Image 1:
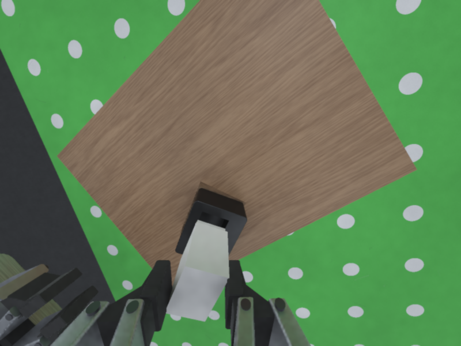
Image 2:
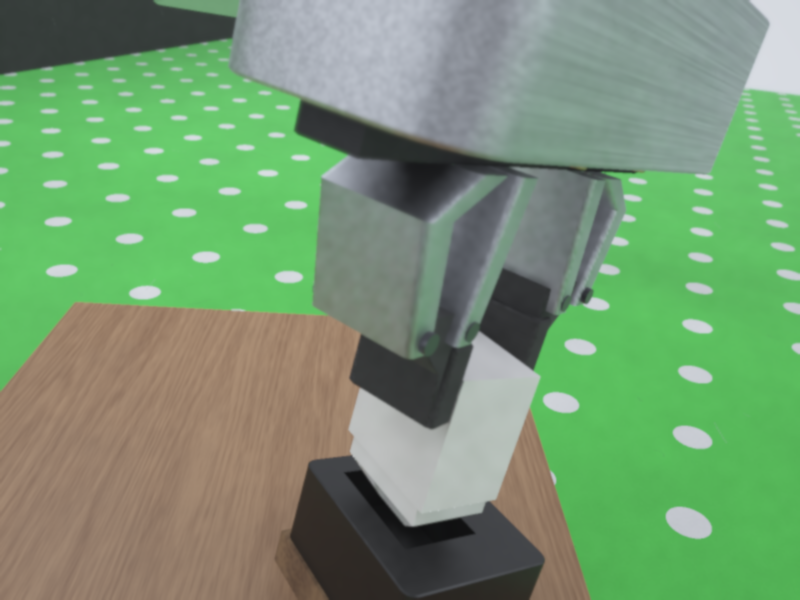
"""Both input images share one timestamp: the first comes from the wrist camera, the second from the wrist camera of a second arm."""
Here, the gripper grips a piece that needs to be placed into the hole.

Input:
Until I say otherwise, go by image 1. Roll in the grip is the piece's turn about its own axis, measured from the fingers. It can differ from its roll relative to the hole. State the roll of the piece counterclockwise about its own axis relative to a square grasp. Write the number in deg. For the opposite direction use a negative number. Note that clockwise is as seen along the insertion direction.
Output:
-19.9

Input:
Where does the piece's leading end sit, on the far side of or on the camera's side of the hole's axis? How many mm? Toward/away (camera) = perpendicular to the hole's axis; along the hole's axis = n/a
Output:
far side, 1.3 mm

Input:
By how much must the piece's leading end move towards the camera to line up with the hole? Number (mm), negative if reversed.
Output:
1.3

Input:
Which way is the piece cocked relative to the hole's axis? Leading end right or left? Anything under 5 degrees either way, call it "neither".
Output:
neither
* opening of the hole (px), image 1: [208, 231]
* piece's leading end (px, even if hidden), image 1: [205, 232]
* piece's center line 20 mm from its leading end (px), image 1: [202, 252]
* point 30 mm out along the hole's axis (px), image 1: [204, 263]
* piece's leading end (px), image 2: [405, 507]
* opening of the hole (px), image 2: [408, 502]
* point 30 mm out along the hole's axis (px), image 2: [439, 404]
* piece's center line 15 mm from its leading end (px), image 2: [421, 459]
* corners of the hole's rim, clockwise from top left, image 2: [343, 472], [410, 463], [476, 533], [405, 549]
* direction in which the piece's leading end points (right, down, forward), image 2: [-0.26, 0.91, 0.33]
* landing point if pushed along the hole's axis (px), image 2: [405, 507]
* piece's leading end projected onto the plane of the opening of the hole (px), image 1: [205, 232]
